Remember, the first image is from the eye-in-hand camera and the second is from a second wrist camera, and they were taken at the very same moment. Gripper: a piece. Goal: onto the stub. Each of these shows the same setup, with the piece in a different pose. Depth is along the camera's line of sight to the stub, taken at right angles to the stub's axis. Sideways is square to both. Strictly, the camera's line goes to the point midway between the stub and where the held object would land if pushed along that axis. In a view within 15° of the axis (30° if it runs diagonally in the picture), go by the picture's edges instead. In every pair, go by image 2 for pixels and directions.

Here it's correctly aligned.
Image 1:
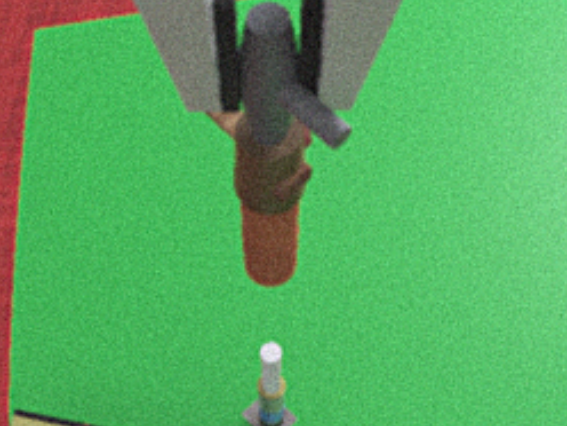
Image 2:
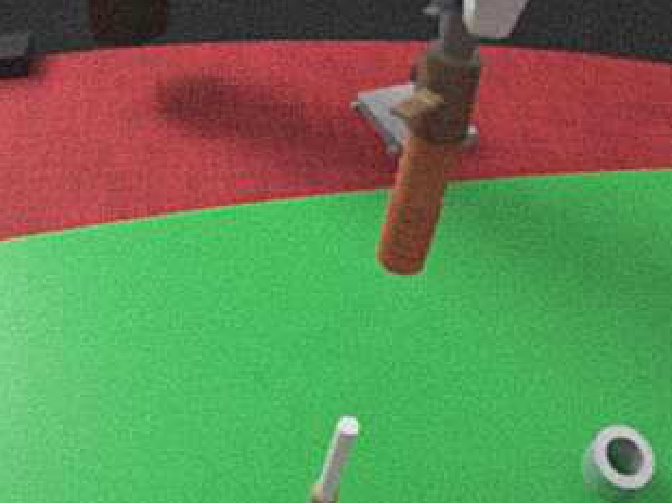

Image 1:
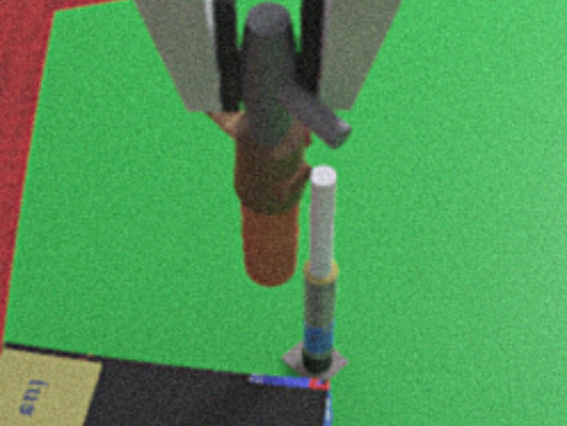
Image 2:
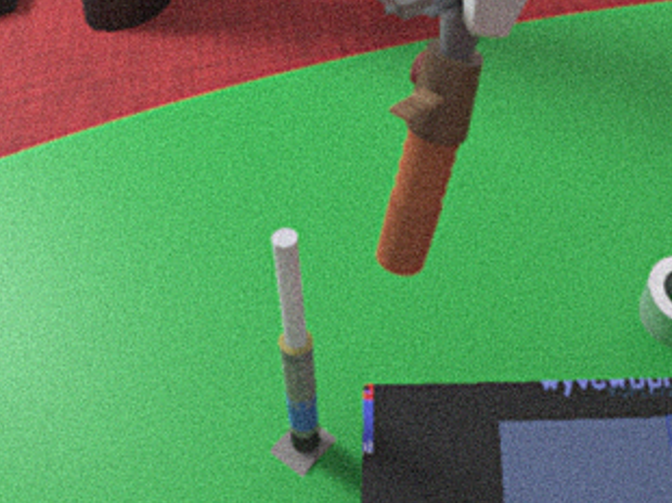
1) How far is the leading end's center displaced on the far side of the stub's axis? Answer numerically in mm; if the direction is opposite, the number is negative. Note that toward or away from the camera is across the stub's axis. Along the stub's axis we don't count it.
-8.1

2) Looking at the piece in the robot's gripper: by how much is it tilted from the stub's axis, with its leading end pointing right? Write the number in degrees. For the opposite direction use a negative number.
-10

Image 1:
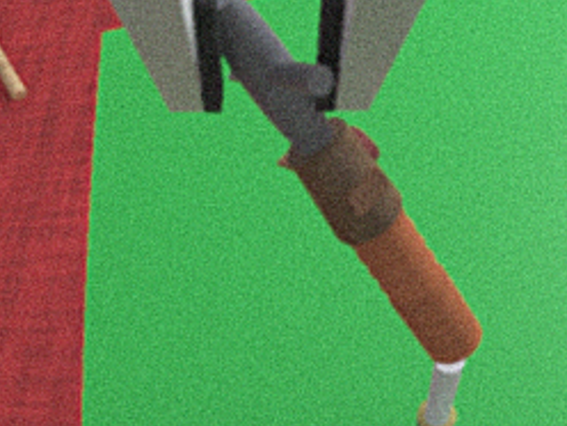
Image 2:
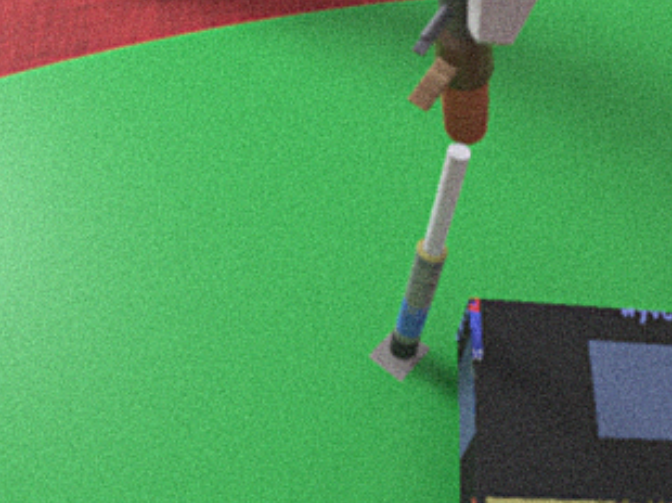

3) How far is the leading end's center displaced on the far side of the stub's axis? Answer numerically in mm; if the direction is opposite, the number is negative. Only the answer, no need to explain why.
0.2

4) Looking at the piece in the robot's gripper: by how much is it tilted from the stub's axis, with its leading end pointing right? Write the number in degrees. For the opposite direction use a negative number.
5
